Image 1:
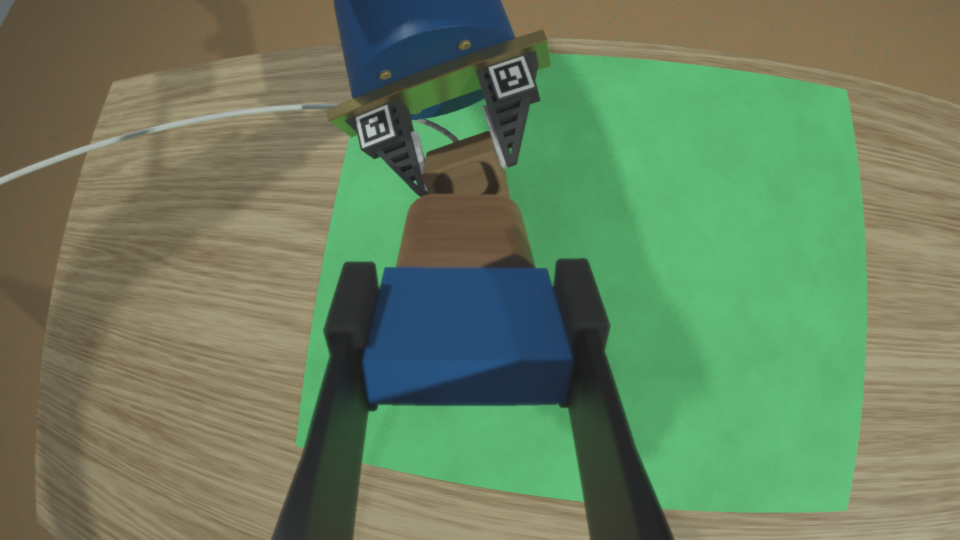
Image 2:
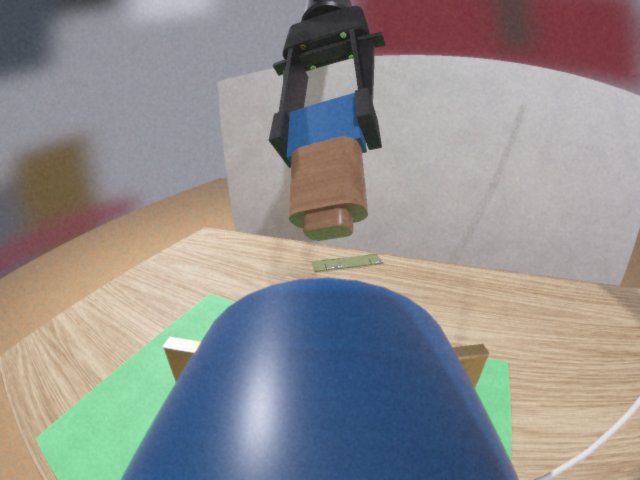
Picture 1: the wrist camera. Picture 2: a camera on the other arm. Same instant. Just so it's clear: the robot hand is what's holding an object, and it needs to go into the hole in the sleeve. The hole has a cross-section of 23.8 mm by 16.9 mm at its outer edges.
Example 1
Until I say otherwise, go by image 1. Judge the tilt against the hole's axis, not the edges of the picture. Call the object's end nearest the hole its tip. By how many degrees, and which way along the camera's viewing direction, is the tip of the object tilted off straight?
3° away from the camera
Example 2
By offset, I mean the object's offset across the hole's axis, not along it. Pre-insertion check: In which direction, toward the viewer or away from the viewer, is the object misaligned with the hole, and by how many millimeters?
Toward the viewer, 2 mm
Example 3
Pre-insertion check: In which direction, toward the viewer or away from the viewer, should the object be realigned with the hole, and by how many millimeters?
Away from the viewer, 2 mm
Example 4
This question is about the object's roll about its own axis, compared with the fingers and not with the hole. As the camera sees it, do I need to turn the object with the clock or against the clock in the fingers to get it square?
against
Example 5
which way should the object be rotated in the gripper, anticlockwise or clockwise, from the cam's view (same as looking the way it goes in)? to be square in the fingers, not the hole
anticlockwise
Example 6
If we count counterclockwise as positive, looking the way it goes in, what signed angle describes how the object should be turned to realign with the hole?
21°
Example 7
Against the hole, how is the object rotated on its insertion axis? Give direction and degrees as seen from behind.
Clockwise 21°
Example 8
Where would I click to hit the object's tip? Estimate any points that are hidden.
[464, 214]
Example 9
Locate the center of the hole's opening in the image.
[466, 187]
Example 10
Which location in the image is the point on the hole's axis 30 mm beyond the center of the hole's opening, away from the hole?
[466, 225]
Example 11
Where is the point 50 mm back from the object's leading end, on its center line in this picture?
[466, 297]
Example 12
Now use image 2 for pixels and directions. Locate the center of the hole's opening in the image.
[327, 291]
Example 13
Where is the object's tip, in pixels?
[328, 233]
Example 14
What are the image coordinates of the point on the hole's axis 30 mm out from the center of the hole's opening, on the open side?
[328, 229]
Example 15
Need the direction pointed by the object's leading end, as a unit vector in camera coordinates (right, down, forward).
[0.01, 0.94, -0.35]
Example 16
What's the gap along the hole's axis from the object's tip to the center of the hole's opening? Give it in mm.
27 mm
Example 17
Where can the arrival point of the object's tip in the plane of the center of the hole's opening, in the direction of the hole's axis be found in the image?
[327, 290]
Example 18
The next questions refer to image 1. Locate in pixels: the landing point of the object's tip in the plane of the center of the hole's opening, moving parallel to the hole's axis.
[464, 182]
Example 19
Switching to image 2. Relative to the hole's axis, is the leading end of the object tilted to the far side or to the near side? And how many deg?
Far side, 3°
